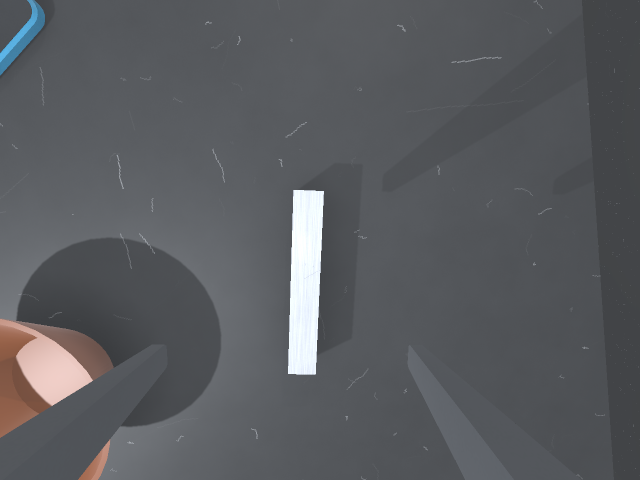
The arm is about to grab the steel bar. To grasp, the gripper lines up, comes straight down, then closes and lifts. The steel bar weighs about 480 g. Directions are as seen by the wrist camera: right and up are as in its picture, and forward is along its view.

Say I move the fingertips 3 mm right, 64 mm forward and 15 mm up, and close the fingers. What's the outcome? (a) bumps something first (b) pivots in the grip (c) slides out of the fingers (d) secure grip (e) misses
e

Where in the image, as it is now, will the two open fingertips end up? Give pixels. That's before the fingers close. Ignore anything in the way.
(225, 292) and (382, 293)

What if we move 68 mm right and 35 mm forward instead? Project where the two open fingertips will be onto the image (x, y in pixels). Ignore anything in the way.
(323, 328) and (507, 329)

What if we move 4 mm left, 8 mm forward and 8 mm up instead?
(168, 329) and (393, 329)

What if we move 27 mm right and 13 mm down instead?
(228, 384) and (468, 383)

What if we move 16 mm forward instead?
(185, 340) and (397, 341)

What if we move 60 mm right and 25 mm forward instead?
(308, 334) and (504, 334)

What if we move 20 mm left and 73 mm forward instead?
(195, 311) and (346, 311)

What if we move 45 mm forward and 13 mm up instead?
(209, 301) and (384, 302)
